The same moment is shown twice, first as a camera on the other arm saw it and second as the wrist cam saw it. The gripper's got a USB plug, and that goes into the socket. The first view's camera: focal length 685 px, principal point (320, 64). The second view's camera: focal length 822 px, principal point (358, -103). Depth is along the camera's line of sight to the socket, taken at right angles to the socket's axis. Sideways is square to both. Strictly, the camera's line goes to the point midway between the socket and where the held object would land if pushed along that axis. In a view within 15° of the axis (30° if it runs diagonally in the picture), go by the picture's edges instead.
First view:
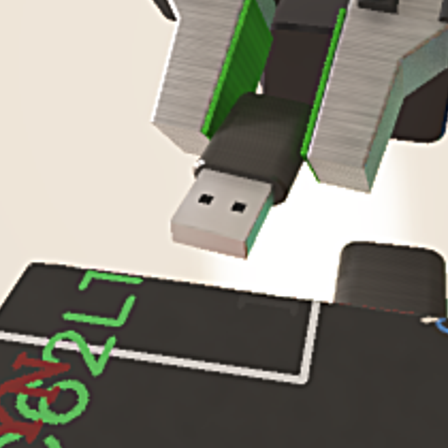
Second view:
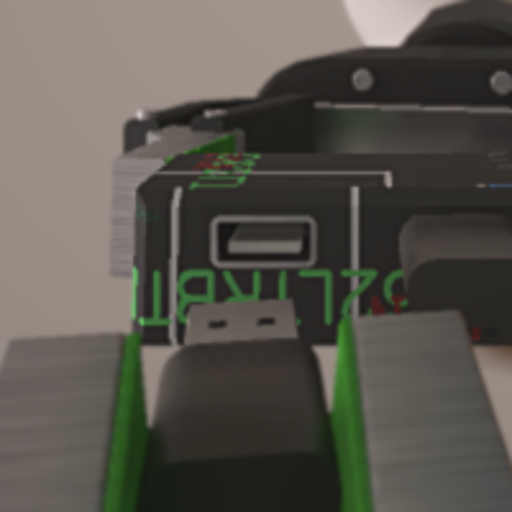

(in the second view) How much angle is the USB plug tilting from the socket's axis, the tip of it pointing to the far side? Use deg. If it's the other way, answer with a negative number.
0
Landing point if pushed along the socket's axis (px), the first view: (178, 319)
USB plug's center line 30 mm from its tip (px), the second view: (240, 490)
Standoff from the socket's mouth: 13.7 mm
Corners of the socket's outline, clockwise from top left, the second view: (216, 221), (311, 221), (311, 262), (215, 262)
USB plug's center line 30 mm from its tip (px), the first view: (276, 118)
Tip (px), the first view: (207, 241)
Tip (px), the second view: (241, 320)
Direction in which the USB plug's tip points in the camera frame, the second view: [-0.14, 0.05, 0.99]
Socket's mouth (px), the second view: (263, 241)
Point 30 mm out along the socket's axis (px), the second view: (224, 331)
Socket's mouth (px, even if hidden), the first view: (185, 345)
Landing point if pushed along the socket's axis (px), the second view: (257, 280)
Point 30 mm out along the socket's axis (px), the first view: (239, 194)

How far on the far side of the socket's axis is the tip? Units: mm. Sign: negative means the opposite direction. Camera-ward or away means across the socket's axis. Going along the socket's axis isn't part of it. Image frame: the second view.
4.9

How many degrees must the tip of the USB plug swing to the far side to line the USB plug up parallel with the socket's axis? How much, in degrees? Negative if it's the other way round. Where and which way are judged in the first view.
-6

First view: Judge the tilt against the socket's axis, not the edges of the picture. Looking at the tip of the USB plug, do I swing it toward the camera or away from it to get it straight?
Toward
